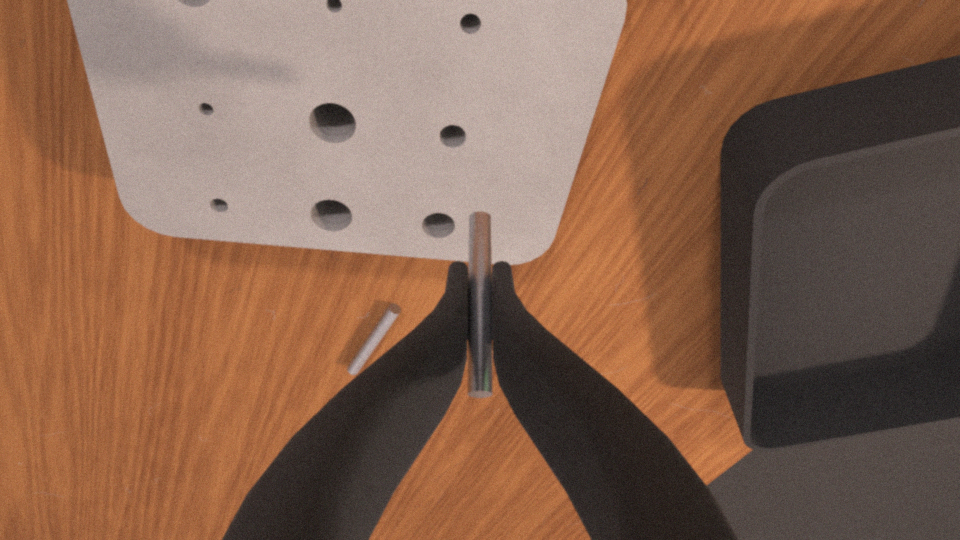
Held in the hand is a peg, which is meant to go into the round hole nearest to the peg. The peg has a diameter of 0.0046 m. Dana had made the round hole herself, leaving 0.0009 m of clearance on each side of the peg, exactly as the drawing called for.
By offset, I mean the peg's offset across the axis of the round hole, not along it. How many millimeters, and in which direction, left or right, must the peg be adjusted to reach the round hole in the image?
5 mm, left

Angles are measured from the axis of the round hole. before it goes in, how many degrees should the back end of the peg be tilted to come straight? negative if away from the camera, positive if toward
+19°

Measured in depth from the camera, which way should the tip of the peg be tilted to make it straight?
Away from the camera

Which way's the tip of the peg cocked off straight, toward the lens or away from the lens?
Toward

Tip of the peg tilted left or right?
Right
